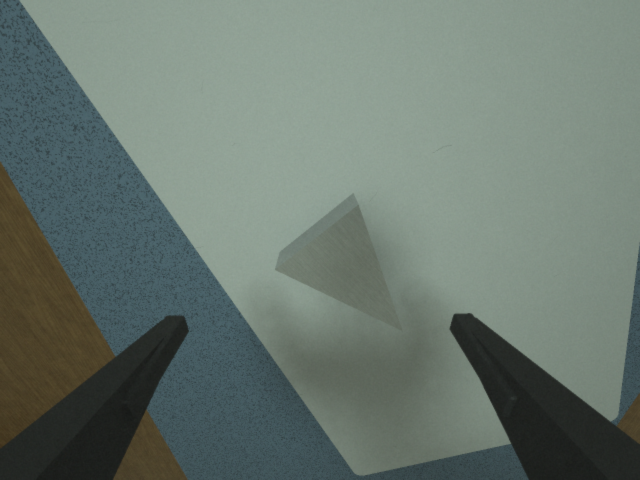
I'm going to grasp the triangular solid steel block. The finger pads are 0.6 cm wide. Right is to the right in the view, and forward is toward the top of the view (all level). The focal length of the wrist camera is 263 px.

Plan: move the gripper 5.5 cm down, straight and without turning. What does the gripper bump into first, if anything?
Nothing

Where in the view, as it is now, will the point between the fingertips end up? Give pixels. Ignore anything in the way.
(318, 253)

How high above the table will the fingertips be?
4.5 cm

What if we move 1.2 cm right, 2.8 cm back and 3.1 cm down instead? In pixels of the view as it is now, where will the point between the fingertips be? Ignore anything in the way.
(341, 319)

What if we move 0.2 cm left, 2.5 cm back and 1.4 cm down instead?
(315, 341)

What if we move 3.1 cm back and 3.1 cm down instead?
(319, 326)

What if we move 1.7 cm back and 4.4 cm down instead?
(319, 289)

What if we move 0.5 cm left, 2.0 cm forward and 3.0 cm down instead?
(309, 242)

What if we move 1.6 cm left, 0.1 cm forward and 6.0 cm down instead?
(291, 248)

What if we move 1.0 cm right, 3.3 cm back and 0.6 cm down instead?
(340, 368)

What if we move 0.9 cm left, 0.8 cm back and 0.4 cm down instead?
(296, 331)
